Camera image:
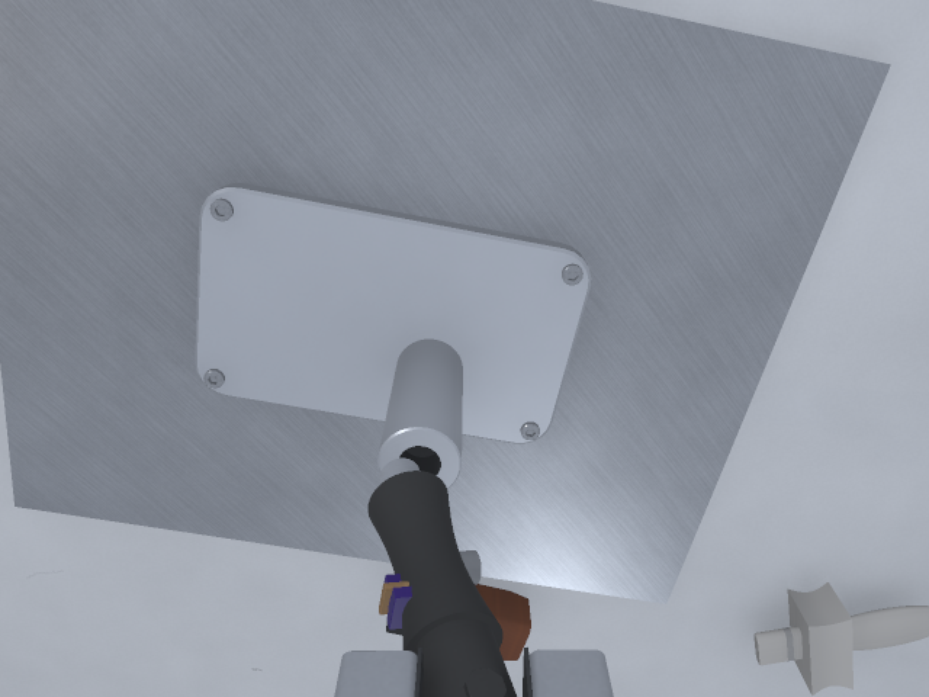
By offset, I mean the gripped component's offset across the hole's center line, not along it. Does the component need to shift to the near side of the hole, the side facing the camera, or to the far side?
near
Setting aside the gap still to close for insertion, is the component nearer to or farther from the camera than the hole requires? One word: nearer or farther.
farther
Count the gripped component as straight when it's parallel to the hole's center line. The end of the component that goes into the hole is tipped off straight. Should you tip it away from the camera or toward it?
away
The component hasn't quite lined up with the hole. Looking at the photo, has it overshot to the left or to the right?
It has overshot to the left.
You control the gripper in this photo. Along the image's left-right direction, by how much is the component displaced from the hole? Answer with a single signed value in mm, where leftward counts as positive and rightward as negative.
+3.8 mm
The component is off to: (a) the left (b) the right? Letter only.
a
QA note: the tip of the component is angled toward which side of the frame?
Left
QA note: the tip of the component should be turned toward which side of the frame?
Right
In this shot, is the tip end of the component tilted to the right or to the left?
It's tilted to the left.
